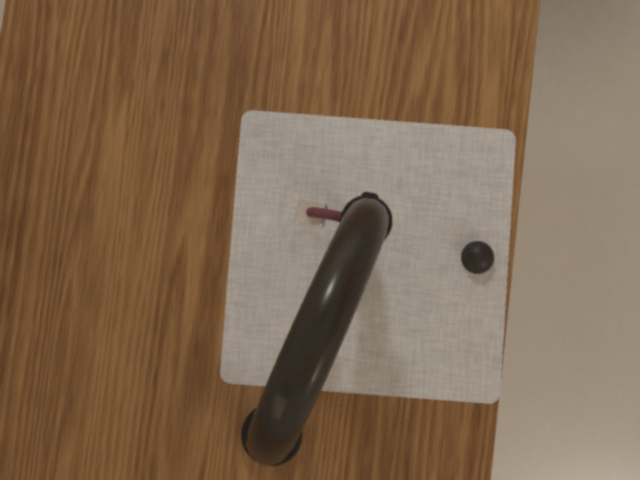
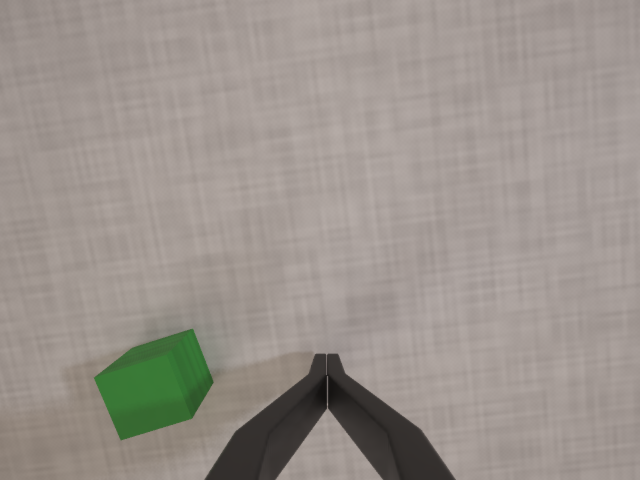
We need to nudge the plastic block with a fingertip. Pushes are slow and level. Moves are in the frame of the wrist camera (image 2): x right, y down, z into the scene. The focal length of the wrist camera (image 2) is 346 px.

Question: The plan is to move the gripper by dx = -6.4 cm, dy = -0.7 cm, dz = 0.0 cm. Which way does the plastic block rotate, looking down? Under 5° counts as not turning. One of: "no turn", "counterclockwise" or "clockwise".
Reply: counterclockwise

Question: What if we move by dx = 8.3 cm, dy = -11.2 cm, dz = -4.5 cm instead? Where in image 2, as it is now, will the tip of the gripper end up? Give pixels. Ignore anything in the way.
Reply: (622, 36)
